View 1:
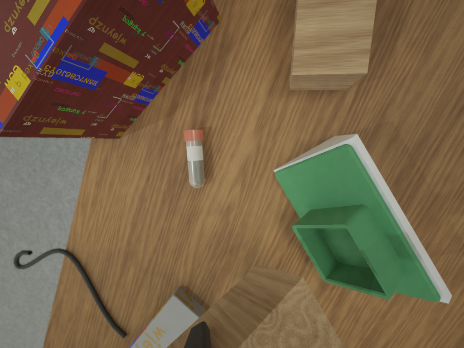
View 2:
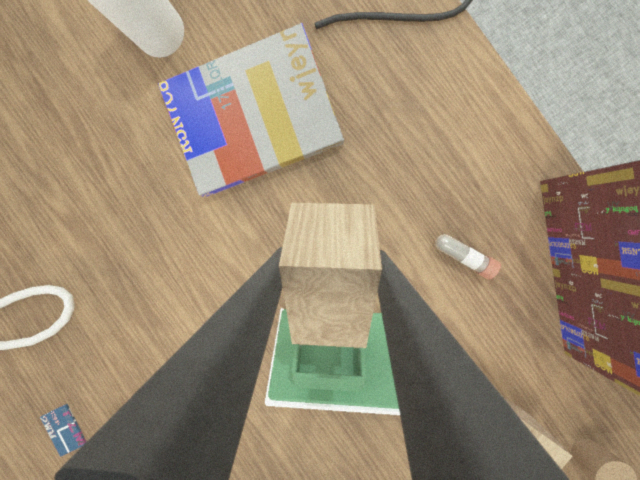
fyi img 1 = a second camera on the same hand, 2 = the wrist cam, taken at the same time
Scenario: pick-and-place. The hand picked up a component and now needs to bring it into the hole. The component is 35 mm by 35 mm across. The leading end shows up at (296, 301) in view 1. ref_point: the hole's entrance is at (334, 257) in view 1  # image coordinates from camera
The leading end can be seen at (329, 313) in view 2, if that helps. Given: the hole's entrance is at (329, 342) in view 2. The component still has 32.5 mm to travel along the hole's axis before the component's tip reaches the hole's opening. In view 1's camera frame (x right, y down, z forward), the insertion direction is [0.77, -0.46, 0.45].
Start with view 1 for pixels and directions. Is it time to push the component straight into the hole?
Yes. It's lined up and straight, so slide it straight in.
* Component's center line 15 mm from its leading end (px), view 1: (274, 326)
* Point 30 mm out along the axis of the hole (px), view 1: (299, 297)
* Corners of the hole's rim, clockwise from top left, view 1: (295, 229), (346, 229), (384, 294), (324, 279)
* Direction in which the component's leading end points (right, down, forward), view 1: [0.77, -0.46, 0.45]
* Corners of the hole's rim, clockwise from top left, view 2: (302, 314), (358, 317), (360, 375), (296, 371)
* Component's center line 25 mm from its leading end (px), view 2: (330, 283)
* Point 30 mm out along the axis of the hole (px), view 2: (329, 315)
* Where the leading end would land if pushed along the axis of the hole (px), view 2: (329, 342)
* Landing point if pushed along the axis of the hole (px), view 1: (334, 257)
